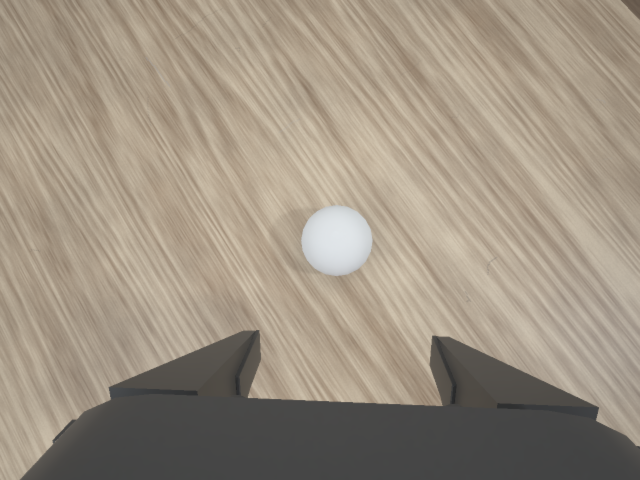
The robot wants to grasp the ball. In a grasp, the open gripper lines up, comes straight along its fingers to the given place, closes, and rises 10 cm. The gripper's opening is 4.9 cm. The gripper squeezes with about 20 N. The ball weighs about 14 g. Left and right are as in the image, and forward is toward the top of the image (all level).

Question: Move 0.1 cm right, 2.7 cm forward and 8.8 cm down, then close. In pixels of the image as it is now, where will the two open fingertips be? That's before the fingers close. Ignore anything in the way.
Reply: (299, 273) and (393, 275)

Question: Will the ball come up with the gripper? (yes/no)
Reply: no

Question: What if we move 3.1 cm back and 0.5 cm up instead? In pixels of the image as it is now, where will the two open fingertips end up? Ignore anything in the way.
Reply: (253, 467) and (439, 477)

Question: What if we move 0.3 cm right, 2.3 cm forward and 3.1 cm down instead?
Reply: (288, 272) and (418, 274)
